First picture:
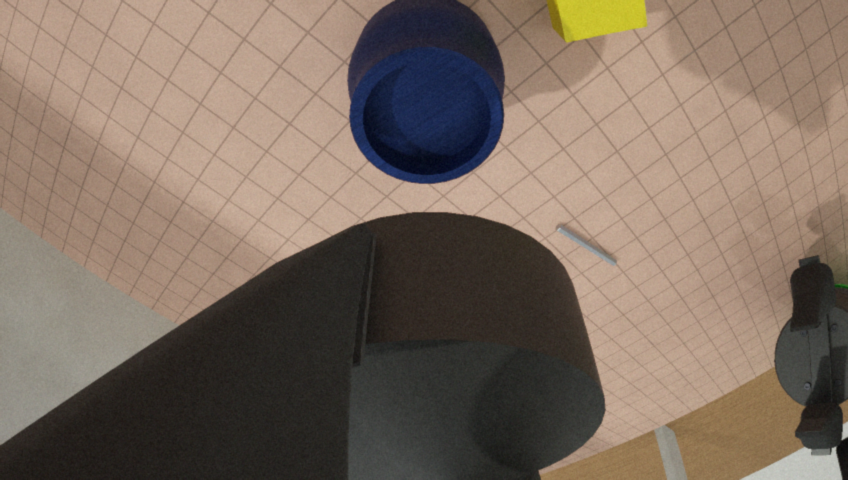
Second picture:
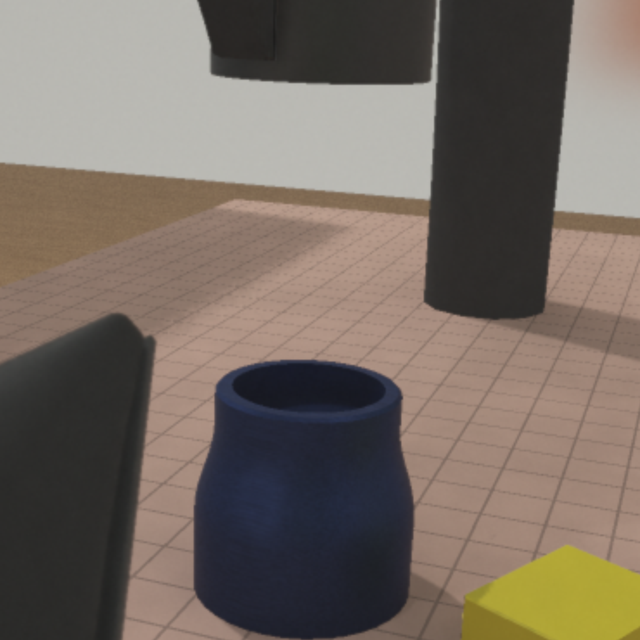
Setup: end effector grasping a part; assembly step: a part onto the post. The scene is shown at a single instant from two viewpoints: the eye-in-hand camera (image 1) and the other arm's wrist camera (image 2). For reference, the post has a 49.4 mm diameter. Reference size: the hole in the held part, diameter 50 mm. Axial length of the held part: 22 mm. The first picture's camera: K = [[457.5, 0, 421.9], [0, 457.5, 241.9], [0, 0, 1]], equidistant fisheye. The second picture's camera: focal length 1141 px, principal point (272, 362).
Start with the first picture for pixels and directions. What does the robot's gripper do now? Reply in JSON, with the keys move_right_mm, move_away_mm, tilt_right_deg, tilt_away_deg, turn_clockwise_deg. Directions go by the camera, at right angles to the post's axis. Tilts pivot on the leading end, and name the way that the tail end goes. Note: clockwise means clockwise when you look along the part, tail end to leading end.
{"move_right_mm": 0.1, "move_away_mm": -0.2, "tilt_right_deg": 0, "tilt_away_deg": 0, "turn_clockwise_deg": 0}
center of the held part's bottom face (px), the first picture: (429, 327)
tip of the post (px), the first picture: (426, 122)
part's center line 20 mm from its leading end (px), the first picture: (430, 427)
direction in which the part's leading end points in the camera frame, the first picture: [0.00, -0.67, 0.75]
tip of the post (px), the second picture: (308, 386)
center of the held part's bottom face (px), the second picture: (320, 77)
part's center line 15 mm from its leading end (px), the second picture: (323, 12)
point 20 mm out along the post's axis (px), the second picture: (311, 313)
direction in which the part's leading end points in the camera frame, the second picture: [-0.03, 0.95, 0.30]
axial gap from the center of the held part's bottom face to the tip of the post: 79.1 mm
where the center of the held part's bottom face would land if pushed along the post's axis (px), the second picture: (307, 386)
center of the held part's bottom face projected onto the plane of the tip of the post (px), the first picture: (426, 122)
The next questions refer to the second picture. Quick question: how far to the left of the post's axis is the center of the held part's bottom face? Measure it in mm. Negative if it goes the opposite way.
0.2
